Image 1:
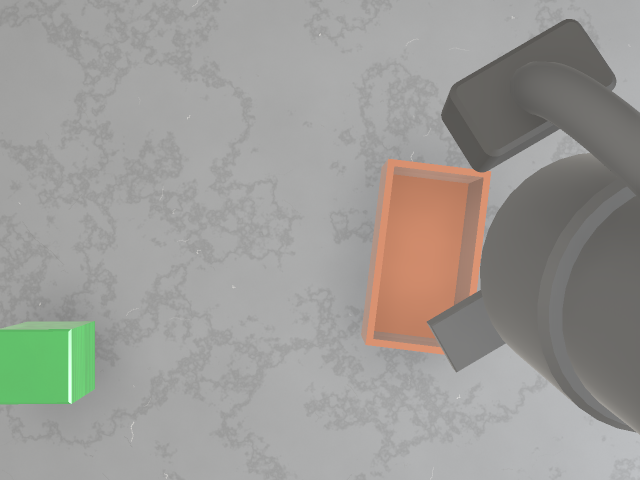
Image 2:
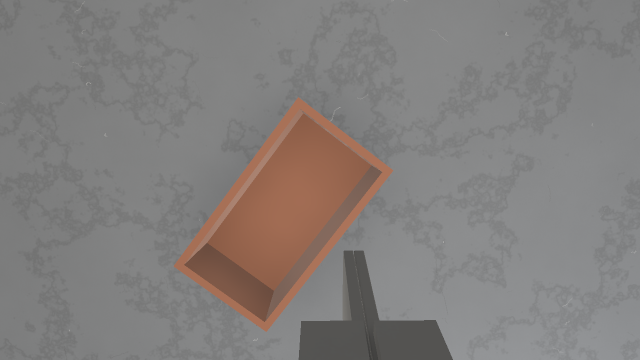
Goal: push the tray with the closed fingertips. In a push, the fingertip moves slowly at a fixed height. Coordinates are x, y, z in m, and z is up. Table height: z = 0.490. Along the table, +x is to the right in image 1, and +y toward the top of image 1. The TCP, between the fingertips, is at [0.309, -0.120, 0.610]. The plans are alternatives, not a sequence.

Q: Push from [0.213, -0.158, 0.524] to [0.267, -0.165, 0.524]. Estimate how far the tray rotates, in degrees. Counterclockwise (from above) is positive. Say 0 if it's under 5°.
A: 21

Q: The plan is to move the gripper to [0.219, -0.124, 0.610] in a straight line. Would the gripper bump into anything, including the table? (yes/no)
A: no

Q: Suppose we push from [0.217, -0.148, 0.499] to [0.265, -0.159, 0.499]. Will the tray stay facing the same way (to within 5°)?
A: No

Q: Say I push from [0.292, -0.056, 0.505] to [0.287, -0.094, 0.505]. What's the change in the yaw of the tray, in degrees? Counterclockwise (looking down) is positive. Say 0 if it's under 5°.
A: 0

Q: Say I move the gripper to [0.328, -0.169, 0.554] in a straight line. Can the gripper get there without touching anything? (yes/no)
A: yes

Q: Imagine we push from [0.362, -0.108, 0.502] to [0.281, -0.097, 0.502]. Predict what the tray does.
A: It slides, and turns counterclockwise by about 35° (seen from above).

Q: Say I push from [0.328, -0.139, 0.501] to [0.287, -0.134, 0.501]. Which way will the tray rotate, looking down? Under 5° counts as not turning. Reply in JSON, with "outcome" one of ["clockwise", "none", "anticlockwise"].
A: {"outcome": "none"}

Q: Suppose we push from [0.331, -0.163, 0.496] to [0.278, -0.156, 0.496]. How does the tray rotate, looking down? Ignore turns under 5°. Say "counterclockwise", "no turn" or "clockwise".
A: clockwise

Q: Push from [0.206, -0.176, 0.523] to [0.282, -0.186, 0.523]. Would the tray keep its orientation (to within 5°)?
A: No

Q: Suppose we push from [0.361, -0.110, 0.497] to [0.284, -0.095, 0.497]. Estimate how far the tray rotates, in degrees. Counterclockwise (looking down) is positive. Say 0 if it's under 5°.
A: 35
